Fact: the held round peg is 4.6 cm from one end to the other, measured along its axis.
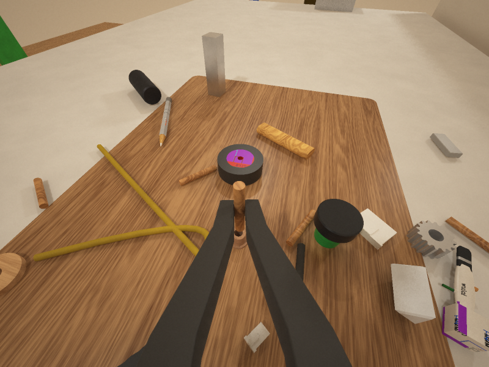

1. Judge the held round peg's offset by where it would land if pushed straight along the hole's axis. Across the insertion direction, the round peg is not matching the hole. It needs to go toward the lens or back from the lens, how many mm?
Back from the lens, 11.8 mm.
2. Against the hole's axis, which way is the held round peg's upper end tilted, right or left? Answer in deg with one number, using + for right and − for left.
-0.8
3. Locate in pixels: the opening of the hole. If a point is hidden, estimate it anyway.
[238, 232]
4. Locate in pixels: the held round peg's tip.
[239, 227]
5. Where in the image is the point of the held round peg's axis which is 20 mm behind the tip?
[239, 211]
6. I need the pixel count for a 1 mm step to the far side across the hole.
1.0
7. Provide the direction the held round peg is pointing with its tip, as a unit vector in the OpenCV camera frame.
[0.00, 0.67, 0.74]
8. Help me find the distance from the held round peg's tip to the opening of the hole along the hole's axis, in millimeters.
29.0
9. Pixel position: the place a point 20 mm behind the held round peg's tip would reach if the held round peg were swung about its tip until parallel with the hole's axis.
[240, 212]
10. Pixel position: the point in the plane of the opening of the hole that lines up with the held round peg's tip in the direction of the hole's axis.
[239, 245]
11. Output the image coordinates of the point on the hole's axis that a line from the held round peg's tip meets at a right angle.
[238, 214]
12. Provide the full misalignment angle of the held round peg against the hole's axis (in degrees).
1.3
